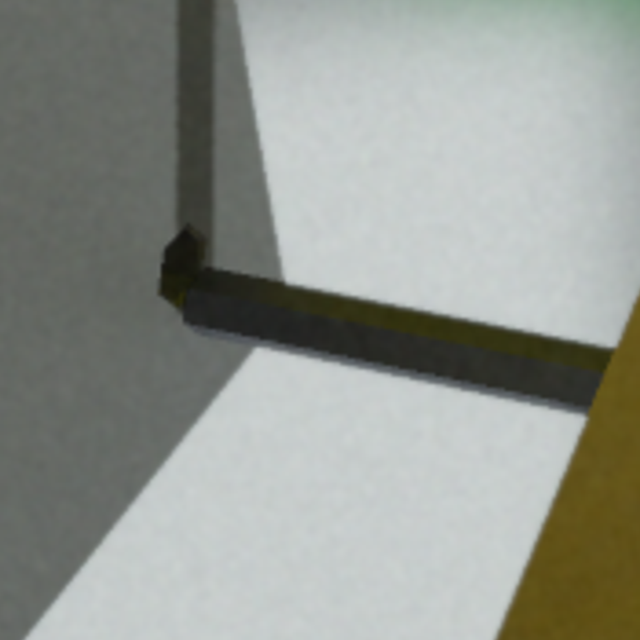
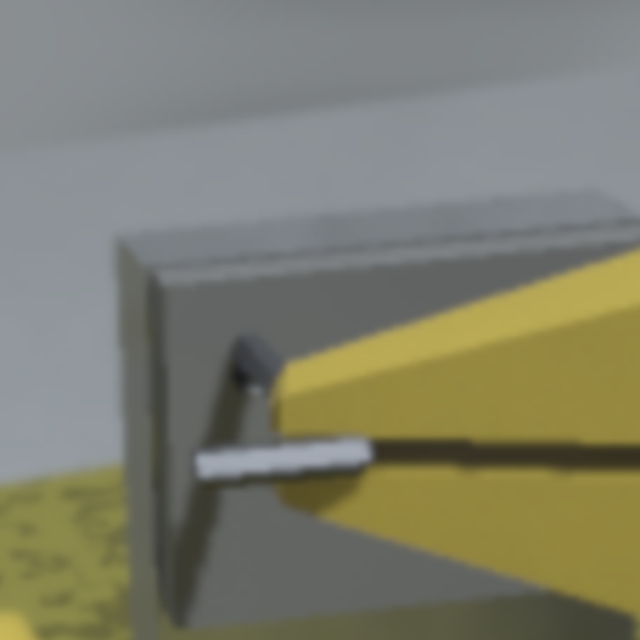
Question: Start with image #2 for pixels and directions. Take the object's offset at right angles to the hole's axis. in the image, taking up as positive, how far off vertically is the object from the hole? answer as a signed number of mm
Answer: +2 mm
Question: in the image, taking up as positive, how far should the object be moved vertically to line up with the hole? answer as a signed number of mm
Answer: -2 mm
